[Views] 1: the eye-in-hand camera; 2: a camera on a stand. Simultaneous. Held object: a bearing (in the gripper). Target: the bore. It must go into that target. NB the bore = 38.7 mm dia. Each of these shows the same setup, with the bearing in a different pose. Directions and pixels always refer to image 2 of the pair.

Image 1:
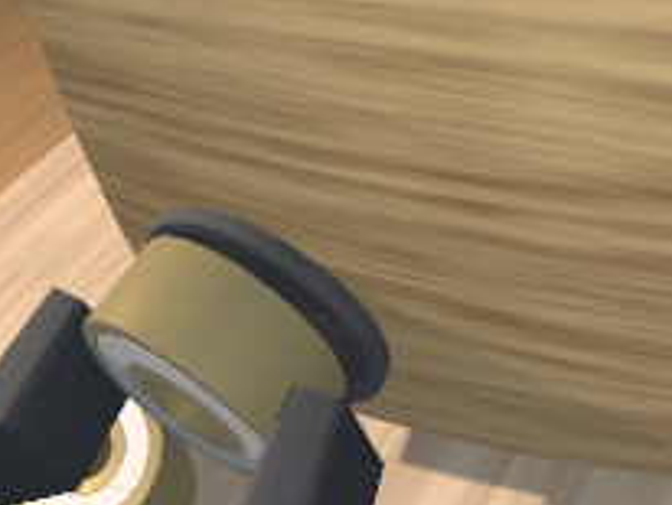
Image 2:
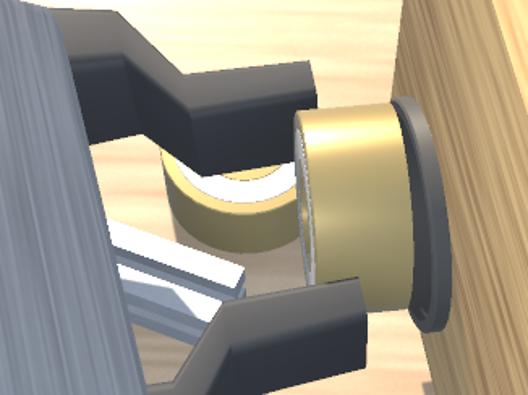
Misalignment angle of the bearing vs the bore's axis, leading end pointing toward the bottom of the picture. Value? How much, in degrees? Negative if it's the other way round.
3

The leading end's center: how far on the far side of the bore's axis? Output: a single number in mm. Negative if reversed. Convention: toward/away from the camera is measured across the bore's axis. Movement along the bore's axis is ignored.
1.8

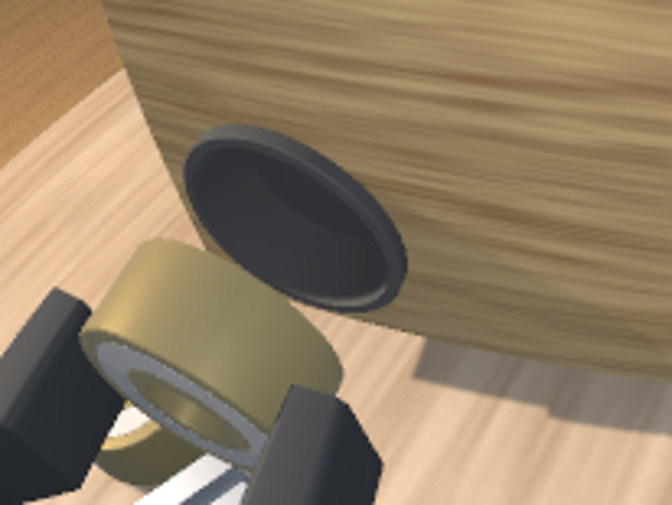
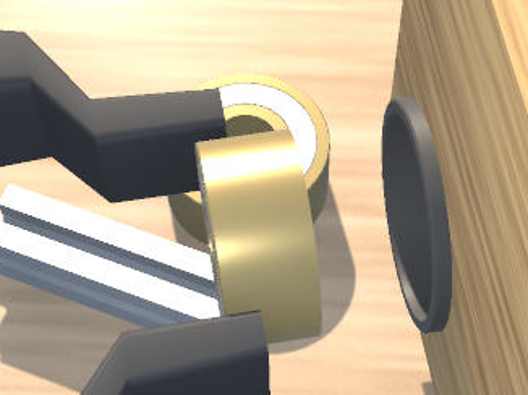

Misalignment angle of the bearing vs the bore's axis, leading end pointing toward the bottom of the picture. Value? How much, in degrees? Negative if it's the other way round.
0

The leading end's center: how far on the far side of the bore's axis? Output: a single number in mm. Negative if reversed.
0.0

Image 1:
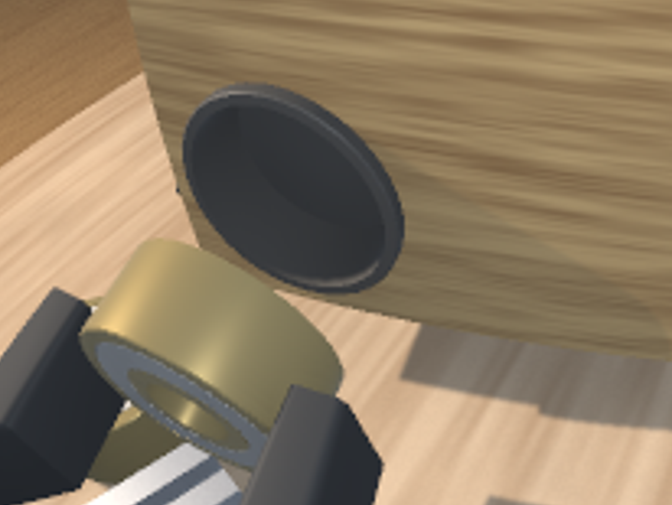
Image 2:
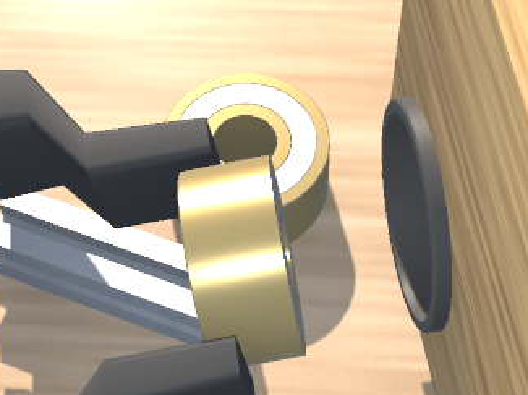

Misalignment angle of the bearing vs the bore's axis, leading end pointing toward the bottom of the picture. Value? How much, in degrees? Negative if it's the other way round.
-2

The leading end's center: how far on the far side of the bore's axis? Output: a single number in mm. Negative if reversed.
5.7

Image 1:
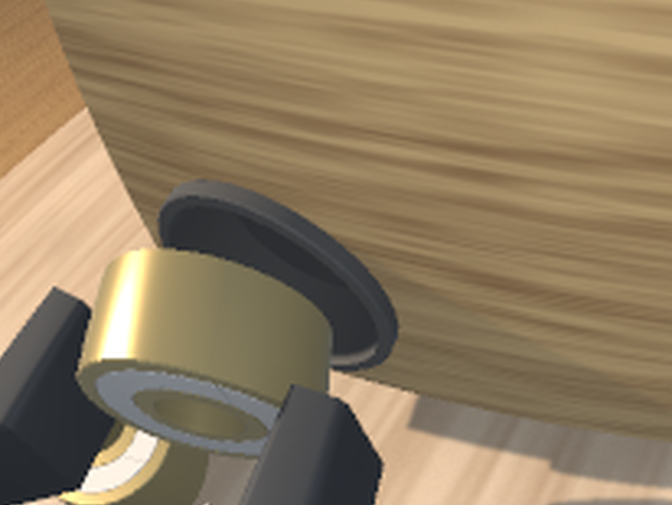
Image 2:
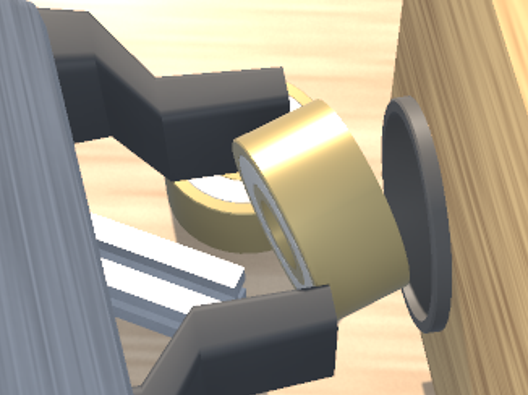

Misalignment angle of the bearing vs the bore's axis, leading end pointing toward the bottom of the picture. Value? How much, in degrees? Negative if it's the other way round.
-18

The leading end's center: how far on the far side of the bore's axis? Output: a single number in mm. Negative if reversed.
2.3
